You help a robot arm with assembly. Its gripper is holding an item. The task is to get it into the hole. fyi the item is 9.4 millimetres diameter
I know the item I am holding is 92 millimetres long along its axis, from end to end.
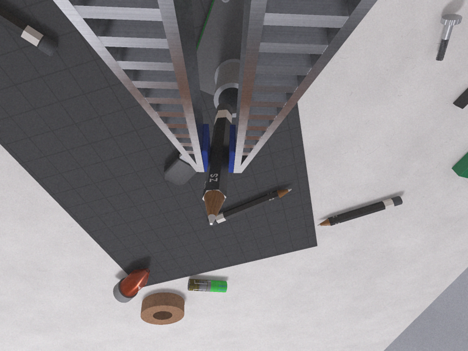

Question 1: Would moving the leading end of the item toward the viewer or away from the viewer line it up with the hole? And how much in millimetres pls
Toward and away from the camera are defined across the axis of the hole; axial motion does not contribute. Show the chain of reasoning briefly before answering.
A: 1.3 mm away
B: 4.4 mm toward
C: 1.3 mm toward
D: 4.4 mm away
Leading end at (224, 109), hole at (232, 100)
Gap along the axis ≈ 9.4 mm
Pushed straight in, it lands at (225, 102)
Its miss has a component of 2.0 px away from the viewer
Scale that way ≈ 1.53 px/mm
Offset = 2.0 / 1.53 = 1.3 mm
Final answer: C
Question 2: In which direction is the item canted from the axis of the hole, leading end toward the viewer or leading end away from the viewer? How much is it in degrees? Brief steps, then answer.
If it were straight, the item would be seen about 28° from end-on
It's seen about 25° from end-on
Its tail end leans 28 - 25 = 3° toward the viewer, so its leading end points away from the viewer
Final answer: away, 3°
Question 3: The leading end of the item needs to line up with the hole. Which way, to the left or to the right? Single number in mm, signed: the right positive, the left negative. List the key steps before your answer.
Leading end at (224, 109), hole at (232, 100)
Gap along the axis ≈ 9.4 mm
Pushed straight in, it lands at (225, 102)
Its miss has a component of 7.0 px to the left
Scale that way ≈ 1.66 px/mm
Offset = 7.0 / 1.66 = 4.2 mm
Final answer: +4.2
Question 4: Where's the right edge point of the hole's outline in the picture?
(246, 102)
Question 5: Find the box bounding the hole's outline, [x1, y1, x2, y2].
[218, 87, 246, 113]
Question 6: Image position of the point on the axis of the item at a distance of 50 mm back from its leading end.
(219, 157)
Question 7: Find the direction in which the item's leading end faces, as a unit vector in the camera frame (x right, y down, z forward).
[0.03, -0.60, 0.80]
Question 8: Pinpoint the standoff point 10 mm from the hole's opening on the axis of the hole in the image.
(231, 108)
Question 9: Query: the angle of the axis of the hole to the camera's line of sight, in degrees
26°
